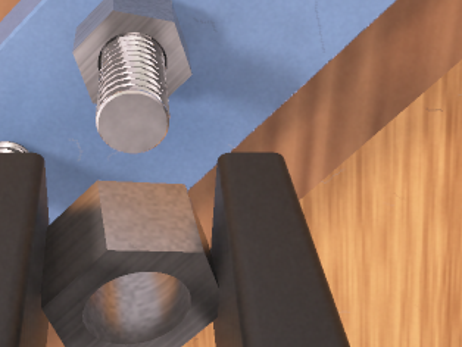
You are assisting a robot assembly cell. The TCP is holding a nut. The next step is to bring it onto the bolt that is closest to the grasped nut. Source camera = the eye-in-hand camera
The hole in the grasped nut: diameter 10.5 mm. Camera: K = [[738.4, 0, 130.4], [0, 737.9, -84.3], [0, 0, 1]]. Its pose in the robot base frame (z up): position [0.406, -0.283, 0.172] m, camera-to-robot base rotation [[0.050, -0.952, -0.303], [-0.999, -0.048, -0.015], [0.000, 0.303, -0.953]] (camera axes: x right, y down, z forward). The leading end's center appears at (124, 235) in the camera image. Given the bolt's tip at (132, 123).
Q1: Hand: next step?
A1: Swing the nut's tail end 8.8 degrees left and 9.5 degrees toward the camera, pivoting on its leading end. Shift the nut 0.9 mm right and 0.9 mm toward the camera. Then guide it straight on.
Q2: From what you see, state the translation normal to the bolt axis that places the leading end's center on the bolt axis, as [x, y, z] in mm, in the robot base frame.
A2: [0.9, -0.9, 0.0]
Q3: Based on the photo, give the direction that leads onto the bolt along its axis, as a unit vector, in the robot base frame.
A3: [0.00, 0.00, -1.00]
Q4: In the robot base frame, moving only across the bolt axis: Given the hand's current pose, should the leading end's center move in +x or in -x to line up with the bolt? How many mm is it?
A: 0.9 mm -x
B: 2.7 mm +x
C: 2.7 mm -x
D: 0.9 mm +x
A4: D
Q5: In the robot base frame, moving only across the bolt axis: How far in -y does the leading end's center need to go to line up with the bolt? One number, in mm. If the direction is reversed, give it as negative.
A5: 0.9
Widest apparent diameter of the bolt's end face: 73 px
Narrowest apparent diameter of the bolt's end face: 63 px
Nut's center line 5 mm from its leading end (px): (131, 277)
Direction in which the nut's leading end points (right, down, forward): [-0.15, -0.45, 0.88]
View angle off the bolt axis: 33.3 degrees
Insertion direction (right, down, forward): [0.00, -0.30, 0.95]
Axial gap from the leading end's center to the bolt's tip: 19.5 mm
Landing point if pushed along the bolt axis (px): (125, 129)
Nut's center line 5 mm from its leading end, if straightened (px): (124, 271)
